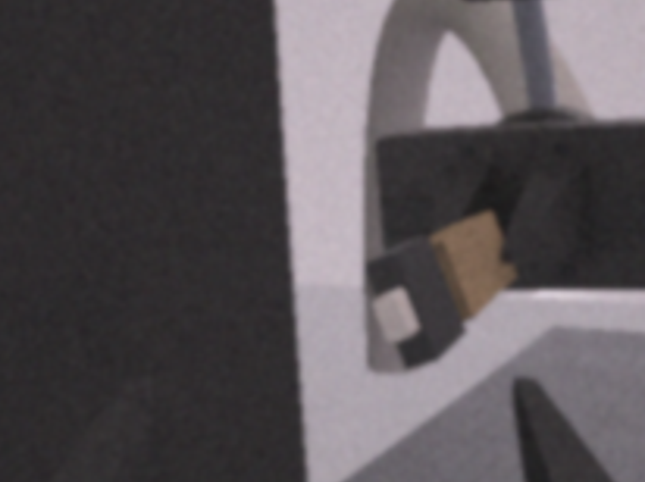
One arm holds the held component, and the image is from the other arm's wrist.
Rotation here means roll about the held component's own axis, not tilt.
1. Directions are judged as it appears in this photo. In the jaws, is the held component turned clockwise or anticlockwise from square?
Anticlockwise
